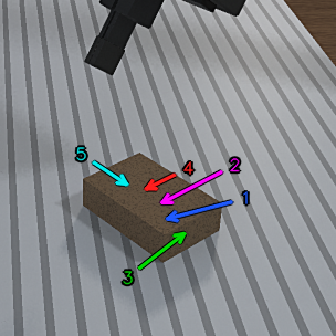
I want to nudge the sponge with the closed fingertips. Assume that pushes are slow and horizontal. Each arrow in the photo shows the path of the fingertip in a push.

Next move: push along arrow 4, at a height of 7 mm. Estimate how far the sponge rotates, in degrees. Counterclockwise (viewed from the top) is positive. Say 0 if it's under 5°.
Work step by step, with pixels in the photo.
The push goes from (174, 174) to (146, 188).
In the photo, it goes mostly left.
The center of mass is at (150, 204). Projected to the push's height, it's at (150, 209).
The push's line passes above the center of mass.
Pushing left, above the center of mass, turns it counterclockwise.
Answer: 17
